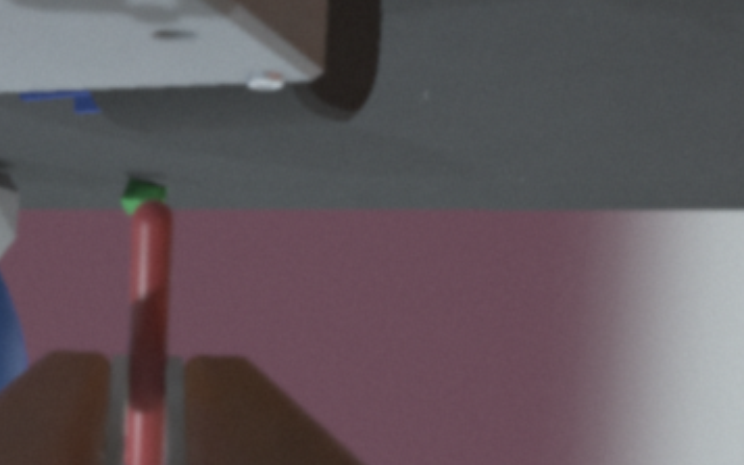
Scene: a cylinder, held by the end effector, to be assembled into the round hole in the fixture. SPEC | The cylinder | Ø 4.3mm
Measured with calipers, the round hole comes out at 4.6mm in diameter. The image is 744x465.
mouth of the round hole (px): [176, 36]
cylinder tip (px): [153, 199]
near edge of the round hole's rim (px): [176, 30]
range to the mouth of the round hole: 12.1 cm
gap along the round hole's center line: 16.1 mm
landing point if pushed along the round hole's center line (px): [158, 35]
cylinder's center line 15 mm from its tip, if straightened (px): [149, 347]
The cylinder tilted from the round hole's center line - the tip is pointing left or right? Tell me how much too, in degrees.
0°
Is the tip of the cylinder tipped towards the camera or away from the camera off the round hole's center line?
towards
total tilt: 18°
